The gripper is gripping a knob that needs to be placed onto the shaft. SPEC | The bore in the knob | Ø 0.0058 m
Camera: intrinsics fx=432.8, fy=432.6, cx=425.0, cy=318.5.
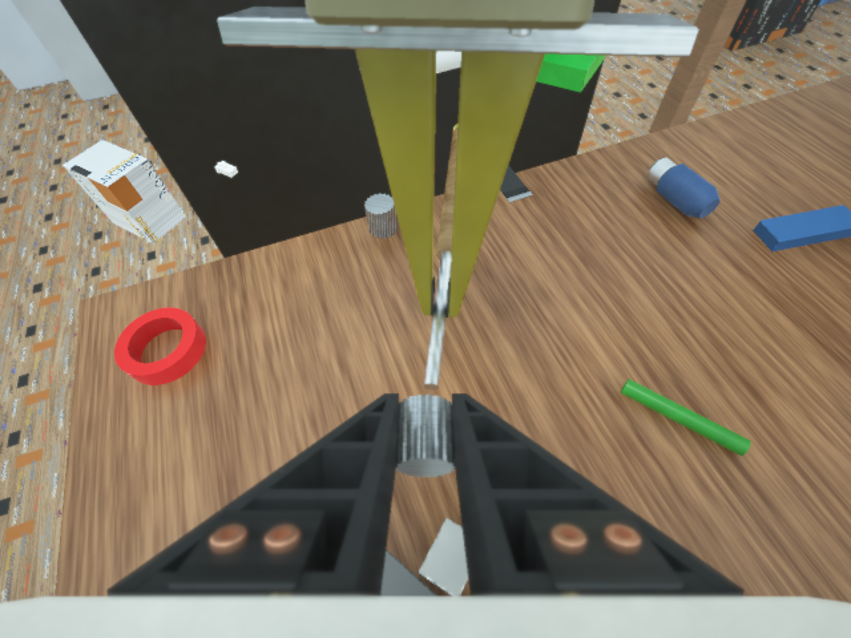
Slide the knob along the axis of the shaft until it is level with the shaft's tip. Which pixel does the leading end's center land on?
(428, 383)
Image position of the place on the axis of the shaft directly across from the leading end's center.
(428, 410)
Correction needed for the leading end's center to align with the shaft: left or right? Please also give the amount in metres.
Right, 0.0011 m
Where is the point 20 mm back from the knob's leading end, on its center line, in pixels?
(425, 465)
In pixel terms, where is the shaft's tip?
(431, 386)
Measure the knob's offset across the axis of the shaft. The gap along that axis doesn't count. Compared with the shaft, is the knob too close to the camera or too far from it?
Too close
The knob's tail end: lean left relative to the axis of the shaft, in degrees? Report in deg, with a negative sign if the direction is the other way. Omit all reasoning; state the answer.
-7
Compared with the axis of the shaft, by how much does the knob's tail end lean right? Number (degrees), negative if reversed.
+7
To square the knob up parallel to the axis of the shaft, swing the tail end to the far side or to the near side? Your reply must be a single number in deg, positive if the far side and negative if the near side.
+2
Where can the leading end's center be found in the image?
(425, 407)
